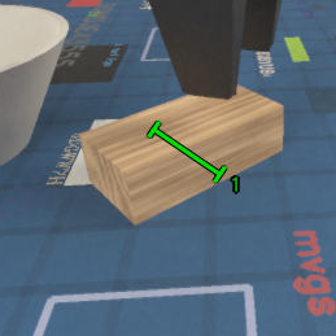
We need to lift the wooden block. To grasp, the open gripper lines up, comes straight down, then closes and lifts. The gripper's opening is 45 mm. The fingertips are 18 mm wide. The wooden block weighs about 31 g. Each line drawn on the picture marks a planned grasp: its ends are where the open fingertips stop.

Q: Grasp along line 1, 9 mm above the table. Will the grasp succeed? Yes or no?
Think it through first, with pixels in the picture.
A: Open fingertips: (153, 129) and (219, 174)
Way in: clear.
The fingers overlap it by 12 mm from their tips.
Width at the pads: 34 mm
Once gripped, the pads press on it head-on.
Weight: about 31 g
Center of mass: (188, 142), 3 mm horizontally from the middle of where it's gripped
The pads can hold that.
Answer: Yes
